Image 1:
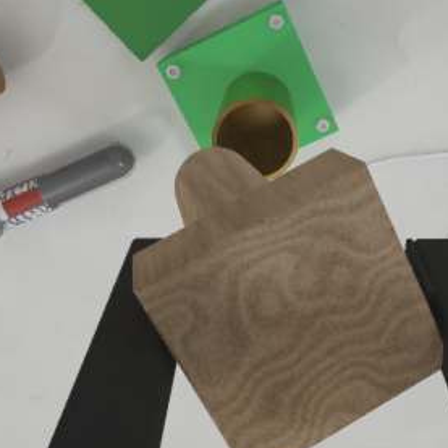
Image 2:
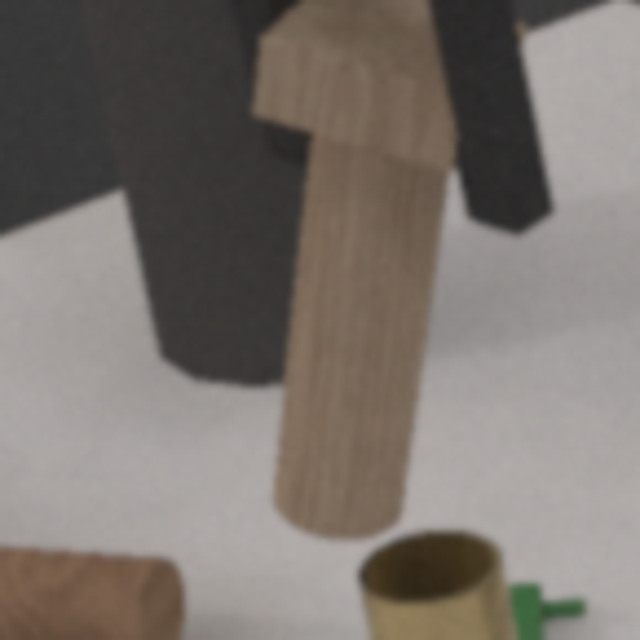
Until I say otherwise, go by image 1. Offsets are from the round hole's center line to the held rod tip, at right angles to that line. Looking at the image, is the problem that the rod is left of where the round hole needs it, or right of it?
It's left of it.
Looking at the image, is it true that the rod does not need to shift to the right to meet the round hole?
No
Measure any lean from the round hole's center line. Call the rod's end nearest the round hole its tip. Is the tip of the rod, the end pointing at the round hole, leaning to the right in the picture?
No
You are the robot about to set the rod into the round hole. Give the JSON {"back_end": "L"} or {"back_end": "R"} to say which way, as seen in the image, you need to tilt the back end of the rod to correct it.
{"back_end": "L"}
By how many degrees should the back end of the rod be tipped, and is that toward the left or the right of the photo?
11°, toward the left.
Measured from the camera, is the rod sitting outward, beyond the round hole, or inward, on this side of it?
Outward
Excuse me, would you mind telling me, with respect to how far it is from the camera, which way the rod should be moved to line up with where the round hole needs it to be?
Nearer the camera
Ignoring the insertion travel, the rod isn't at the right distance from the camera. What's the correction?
Bring it closer to the camera.
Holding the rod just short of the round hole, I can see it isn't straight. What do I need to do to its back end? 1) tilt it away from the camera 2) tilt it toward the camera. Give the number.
1
